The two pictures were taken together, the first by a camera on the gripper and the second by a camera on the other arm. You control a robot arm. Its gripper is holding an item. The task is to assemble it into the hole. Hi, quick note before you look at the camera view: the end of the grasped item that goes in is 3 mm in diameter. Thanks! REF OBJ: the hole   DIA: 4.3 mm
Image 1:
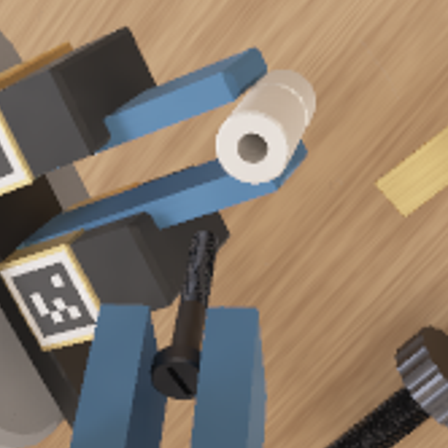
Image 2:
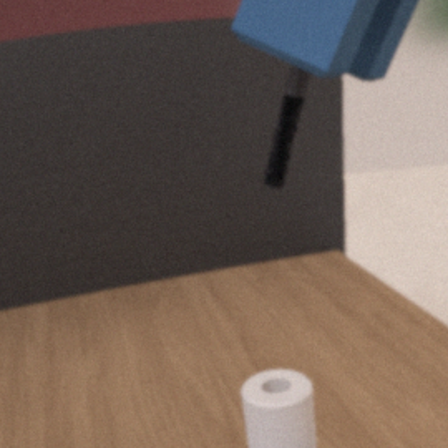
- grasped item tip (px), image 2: x=272, y=185
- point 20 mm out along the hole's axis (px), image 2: x=265, y=254
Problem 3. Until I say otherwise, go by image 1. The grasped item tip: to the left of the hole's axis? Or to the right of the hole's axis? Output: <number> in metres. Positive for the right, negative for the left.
0.0004
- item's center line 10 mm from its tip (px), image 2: x=290, y=109
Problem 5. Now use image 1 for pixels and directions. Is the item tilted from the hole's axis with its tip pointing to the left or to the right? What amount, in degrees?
left, 6°
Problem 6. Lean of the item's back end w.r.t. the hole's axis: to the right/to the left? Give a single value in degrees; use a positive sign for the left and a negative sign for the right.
-6
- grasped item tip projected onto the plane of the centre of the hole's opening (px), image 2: x=286, y=386
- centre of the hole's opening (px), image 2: x=276, y=385
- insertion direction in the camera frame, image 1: [0.10, -0.26, 0.96]
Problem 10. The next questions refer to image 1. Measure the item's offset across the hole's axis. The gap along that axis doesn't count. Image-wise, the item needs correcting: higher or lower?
Higher
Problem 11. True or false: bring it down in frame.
False
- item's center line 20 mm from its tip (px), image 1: x=182, y=365
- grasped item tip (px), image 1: x=205, y=240
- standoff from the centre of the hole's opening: 0.0292 m
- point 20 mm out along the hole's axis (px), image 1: x=219, y=198
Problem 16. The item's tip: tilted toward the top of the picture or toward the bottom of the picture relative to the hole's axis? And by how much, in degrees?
up, 14°
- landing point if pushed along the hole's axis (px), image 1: x=255, y=159
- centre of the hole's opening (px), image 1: x=252, y=148
